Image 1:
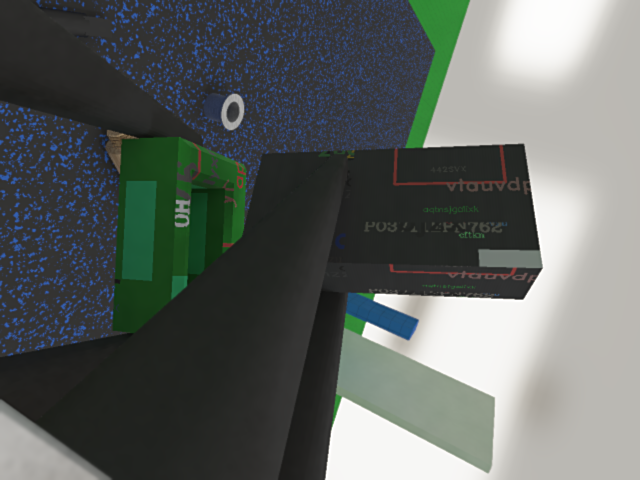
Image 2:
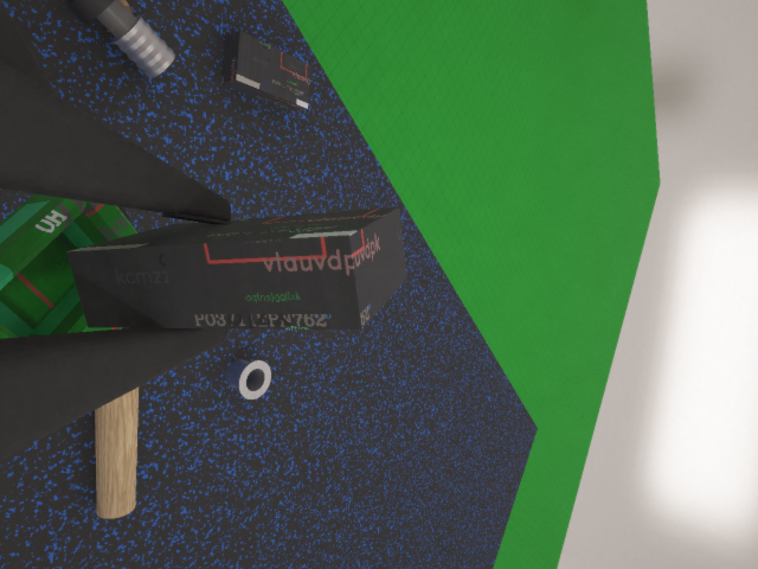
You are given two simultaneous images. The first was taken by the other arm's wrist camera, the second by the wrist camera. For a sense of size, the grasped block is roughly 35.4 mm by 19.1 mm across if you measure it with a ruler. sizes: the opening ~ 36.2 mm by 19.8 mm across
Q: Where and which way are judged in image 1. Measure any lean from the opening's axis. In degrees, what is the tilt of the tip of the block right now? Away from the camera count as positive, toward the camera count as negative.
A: -2°
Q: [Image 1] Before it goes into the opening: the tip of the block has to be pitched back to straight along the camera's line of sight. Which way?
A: Away from the lens
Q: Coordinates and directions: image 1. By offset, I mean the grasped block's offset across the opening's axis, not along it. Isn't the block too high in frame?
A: Yes
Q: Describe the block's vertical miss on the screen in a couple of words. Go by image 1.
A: Too far up
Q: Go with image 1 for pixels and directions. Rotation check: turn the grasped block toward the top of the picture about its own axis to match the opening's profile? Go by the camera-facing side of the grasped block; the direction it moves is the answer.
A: No
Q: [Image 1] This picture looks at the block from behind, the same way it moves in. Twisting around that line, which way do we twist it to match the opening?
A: Counterclockwise.
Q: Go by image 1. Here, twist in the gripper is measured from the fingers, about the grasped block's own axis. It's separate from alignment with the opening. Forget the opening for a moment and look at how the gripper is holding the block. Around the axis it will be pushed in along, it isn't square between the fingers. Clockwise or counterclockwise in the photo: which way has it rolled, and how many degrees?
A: counterclockwise, 17 degrees
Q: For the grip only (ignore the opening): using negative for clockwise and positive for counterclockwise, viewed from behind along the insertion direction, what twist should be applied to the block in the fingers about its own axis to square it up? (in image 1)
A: -17°
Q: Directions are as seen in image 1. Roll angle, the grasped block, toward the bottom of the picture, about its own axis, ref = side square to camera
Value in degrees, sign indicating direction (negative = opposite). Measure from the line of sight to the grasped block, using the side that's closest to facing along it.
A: -32
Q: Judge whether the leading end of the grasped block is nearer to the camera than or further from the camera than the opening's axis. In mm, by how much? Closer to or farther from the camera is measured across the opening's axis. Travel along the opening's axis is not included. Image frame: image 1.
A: Further, 4.2 mm
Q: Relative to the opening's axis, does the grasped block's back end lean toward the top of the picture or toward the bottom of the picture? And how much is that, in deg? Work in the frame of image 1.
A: Up, 1 degree
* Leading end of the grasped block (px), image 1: (260, 220)
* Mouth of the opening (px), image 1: (212, 244)
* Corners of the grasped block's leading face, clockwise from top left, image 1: (262, 153), (279, 191), (259, 288), (235, 260)
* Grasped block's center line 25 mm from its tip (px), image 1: (343, 221)
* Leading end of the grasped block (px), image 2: (133, 270)
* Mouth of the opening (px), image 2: (69, 281)
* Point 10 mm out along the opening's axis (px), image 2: (96, 280)
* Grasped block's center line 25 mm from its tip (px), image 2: (209, 267)
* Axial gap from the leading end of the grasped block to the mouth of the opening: 13.5 mm
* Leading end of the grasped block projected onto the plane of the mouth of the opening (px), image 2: (97, 273)
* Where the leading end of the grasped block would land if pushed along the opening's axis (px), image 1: (220, 219)
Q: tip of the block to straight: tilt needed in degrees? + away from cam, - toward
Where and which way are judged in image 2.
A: +3°
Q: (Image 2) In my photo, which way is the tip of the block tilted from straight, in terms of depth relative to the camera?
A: Toward the camera
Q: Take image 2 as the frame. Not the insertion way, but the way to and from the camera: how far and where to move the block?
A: 8.4 mm closer to the camera
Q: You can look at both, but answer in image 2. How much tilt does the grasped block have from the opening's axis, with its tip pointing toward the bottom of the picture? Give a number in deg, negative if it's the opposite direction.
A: -1
